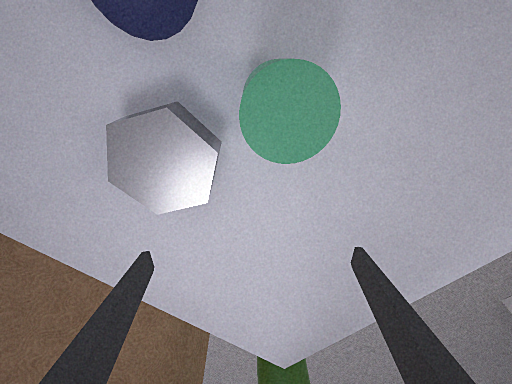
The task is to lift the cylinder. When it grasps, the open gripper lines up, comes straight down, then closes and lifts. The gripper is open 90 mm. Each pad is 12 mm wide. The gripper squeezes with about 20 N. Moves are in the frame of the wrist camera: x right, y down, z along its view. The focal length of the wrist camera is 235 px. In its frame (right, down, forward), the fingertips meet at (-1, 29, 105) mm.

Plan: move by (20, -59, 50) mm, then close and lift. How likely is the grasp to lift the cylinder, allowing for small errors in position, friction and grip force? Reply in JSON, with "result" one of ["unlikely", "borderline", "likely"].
{"result": "unlikely"}

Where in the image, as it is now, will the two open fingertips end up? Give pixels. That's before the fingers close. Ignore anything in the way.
(215, 147) and (351, 145)

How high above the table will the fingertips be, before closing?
34 mm
